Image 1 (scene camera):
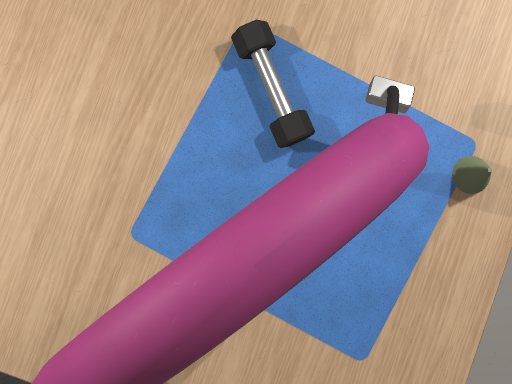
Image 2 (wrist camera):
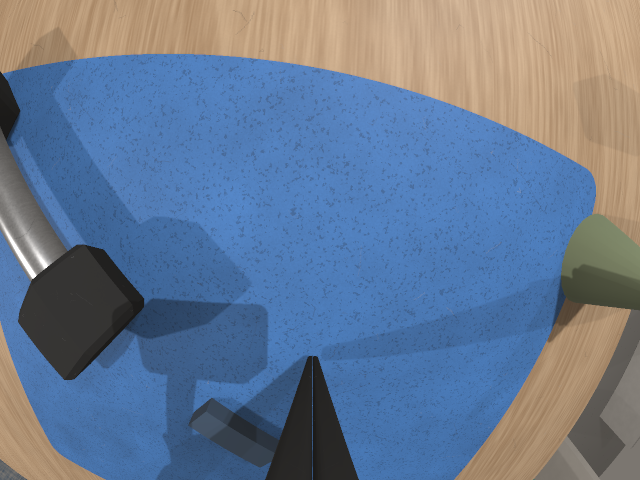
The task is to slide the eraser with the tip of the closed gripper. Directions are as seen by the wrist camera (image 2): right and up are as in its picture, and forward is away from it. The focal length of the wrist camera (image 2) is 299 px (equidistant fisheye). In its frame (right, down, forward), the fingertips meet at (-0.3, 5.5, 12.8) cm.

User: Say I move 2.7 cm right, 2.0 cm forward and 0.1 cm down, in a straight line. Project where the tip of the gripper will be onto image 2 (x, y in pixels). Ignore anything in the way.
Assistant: (365, 347)

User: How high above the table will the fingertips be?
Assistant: -1.4 cm

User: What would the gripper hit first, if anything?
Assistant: The table
